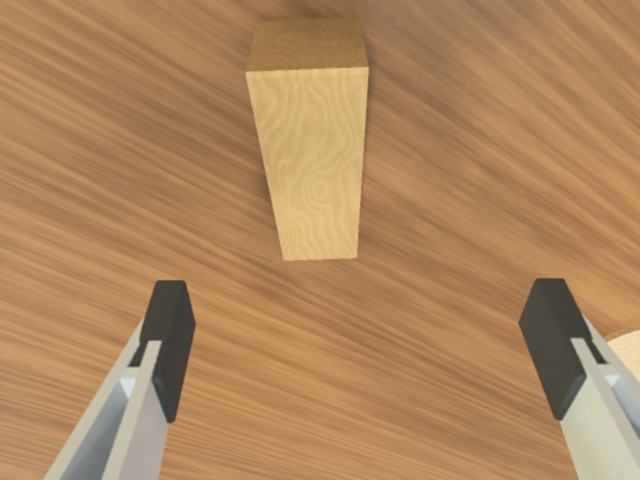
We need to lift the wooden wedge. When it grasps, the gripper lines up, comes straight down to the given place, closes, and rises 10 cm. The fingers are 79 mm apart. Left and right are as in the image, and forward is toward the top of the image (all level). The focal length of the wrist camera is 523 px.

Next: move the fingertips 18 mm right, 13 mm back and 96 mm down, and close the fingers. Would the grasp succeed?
No

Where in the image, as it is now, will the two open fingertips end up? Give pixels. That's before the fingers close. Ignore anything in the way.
(287, 141) and (488, 141)

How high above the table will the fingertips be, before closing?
7 mm

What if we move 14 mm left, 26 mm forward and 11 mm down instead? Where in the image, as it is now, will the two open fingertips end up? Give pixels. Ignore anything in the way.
(119, 185) and (479, 183)

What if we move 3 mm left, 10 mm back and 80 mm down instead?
(226, 156) and (443, 155)
